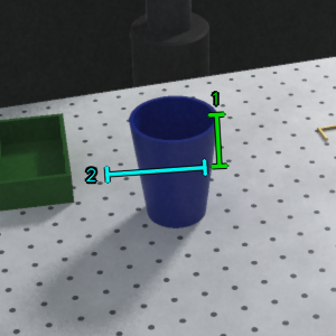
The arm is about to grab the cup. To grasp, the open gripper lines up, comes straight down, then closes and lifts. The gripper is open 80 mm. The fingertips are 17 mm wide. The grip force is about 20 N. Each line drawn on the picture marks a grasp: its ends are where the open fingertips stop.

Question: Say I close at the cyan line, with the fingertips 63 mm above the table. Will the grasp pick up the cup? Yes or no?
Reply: No
